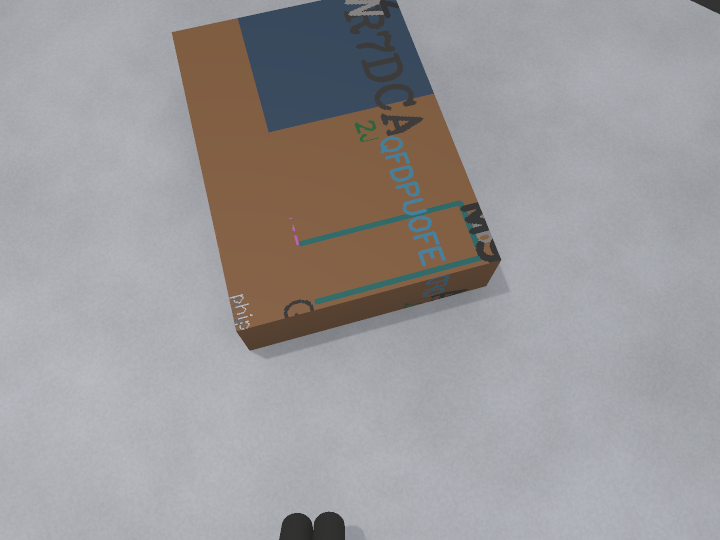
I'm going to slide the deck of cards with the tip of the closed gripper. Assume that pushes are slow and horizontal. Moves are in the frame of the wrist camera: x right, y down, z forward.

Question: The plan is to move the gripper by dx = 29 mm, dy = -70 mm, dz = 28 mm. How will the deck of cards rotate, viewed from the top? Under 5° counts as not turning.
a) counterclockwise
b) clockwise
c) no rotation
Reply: a

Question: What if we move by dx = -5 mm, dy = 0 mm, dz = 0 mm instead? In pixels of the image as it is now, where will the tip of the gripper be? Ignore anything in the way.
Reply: (292, 527)
